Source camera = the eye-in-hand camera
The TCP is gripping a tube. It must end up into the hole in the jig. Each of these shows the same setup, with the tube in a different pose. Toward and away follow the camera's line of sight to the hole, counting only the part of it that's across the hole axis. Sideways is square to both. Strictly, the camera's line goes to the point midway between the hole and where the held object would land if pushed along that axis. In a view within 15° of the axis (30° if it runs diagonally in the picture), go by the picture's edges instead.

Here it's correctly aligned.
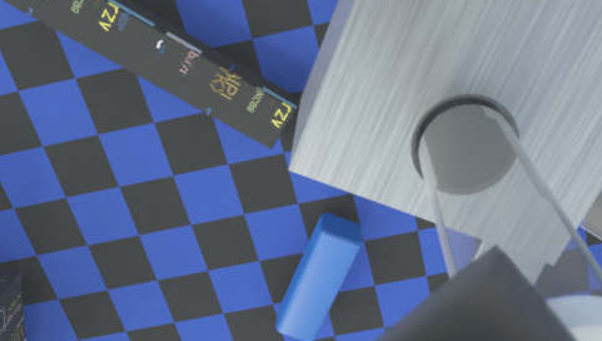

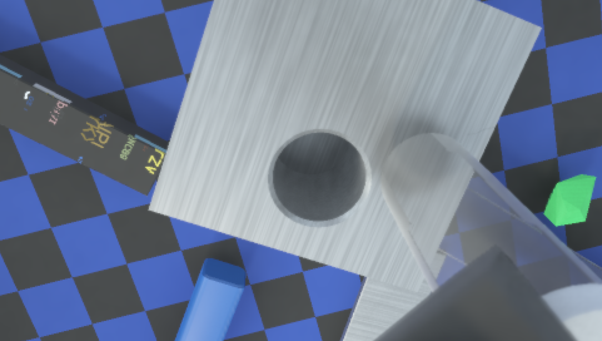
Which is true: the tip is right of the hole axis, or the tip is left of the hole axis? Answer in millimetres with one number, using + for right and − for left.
28.6
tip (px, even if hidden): [426, 178]

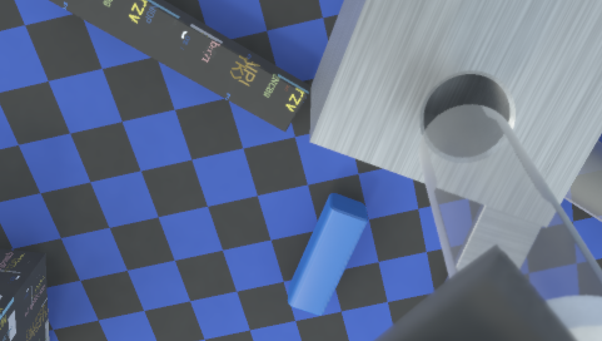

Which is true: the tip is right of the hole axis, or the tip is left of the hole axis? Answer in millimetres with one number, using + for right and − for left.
-5.0

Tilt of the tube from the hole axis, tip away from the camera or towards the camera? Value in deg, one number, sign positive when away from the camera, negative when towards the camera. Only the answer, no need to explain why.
0

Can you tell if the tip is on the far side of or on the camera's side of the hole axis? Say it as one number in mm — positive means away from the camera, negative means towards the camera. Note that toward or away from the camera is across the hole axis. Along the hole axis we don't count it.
-3.4
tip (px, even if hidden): [466, 149]

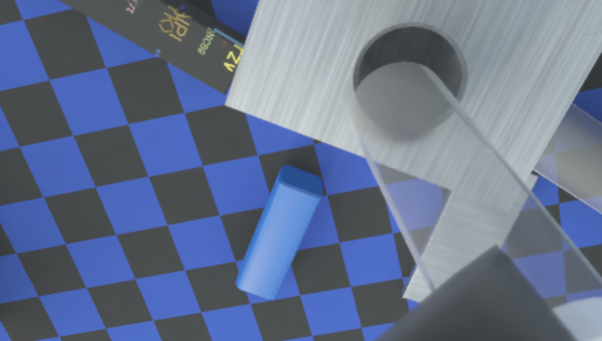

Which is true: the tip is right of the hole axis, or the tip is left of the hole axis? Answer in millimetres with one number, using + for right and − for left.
-4.7

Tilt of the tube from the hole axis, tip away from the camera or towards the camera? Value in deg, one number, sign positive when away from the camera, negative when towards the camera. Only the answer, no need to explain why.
-9

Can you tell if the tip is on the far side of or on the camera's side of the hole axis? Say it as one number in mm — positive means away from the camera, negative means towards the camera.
5.8
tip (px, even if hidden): [397, 107]

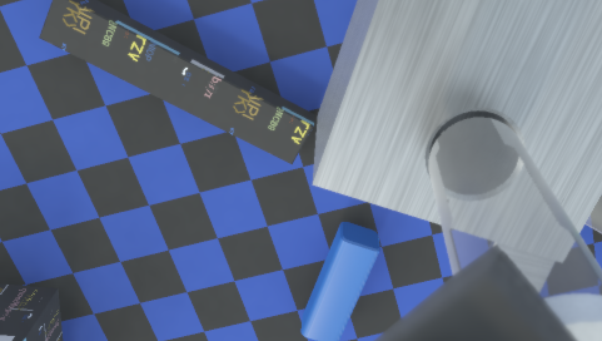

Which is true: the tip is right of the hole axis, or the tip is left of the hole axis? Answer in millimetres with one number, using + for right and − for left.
-0.6

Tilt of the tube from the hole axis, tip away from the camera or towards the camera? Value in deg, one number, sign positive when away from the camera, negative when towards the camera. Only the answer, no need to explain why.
3

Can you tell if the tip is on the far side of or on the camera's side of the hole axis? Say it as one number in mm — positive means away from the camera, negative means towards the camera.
-5.2
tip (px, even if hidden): [475, 161]

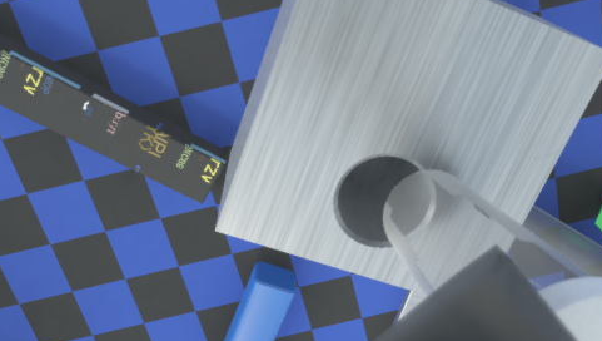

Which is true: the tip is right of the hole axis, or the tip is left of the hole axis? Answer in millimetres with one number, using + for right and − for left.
10.4

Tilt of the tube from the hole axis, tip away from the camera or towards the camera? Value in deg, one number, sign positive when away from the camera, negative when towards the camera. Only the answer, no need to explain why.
9

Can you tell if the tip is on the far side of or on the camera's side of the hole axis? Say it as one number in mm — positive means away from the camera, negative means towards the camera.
5.7
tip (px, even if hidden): [428, 214]

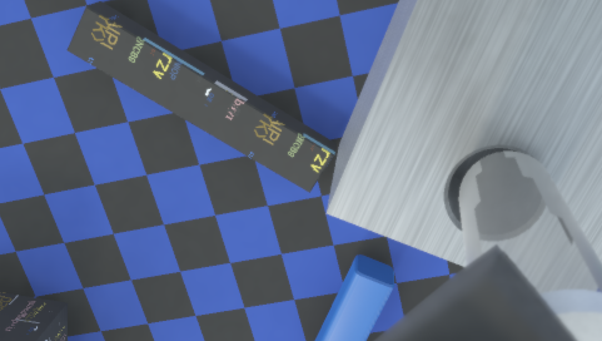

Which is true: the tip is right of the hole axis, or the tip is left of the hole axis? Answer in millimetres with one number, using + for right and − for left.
2.5

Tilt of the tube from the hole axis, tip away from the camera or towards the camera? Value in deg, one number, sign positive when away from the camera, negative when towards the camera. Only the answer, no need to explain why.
6

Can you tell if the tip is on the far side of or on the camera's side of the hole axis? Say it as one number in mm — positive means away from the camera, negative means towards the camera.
-0.6
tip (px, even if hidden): [506, 195]

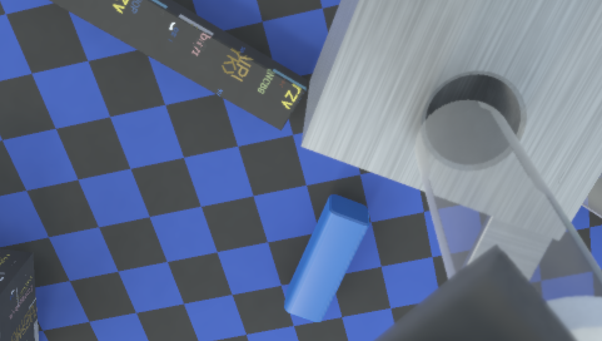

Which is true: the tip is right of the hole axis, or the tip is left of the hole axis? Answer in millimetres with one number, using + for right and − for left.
-5.4

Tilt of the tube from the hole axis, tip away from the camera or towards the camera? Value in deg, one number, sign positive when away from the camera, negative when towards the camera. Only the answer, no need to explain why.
-1

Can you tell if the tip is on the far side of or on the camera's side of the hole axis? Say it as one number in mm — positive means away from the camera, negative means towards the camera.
0.5
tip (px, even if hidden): [462, 144]
